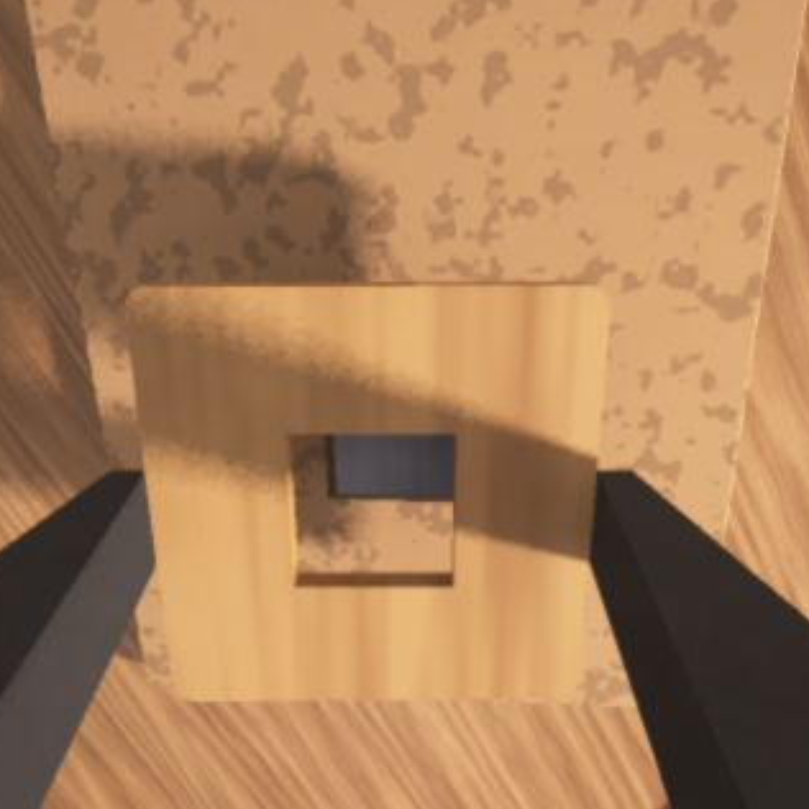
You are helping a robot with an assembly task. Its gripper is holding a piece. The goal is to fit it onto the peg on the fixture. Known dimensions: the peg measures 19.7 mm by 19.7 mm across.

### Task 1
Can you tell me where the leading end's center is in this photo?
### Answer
(373, 500)

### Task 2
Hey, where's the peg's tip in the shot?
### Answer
(395, 436)

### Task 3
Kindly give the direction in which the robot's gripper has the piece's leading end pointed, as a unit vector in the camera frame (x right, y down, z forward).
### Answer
[-0.01, -0.37, 0.93]

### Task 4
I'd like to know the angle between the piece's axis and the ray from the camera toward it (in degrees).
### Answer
21°

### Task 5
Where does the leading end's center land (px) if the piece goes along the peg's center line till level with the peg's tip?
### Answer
(380, 482)

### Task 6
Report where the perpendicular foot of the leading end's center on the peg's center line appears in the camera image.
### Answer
(389, 452)

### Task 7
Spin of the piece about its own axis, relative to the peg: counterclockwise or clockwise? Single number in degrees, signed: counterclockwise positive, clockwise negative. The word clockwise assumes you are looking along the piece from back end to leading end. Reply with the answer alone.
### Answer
-1

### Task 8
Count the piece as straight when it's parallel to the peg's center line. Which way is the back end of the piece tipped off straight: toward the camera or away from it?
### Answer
The back end is tipped toward the camera.

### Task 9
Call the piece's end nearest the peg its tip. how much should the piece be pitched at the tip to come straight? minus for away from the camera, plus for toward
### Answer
+5°

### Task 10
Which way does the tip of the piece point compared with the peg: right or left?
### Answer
Left

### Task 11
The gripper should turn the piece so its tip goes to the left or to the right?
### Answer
So the tip goes to the right.

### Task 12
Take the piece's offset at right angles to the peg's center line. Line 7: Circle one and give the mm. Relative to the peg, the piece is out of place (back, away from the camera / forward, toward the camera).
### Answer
Back, away from the camera, 6.9 mm

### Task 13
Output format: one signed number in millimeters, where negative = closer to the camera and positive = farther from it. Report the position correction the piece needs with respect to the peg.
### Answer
-6.9

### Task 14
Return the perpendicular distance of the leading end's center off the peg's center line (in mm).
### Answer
6.9 mm
